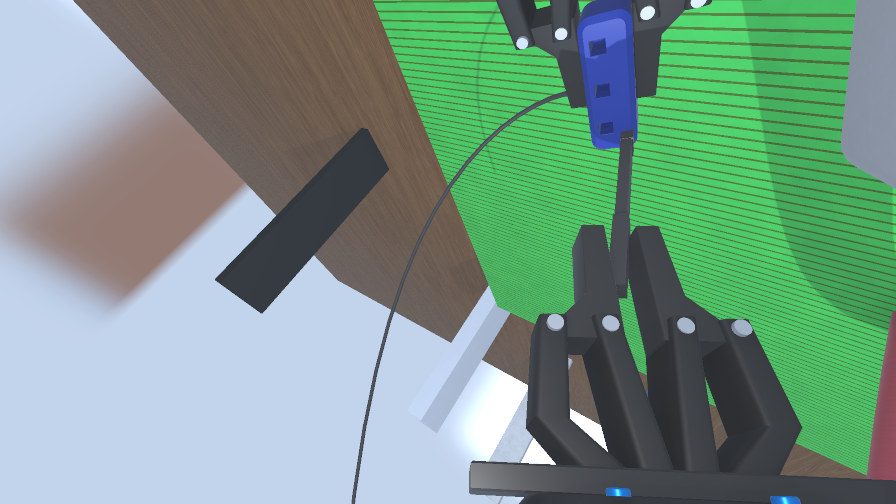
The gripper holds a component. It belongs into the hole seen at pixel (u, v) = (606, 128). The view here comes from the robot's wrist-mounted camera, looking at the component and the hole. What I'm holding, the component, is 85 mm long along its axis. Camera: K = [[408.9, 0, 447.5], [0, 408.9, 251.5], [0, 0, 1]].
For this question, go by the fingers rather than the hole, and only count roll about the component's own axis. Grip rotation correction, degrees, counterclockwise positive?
-21°
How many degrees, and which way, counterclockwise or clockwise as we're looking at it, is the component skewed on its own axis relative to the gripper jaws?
21 degrees counterclockwise
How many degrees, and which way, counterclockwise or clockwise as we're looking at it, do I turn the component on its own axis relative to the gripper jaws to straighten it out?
21 degrees clockwise
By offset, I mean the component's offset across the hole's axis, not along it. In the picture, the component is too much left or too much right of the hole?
Too much right
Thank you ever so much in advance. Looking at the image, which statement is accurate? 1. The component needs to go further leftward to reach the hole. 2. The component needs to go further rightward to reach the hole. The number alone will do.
1
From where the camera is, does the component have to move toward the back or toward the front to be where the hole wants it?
front
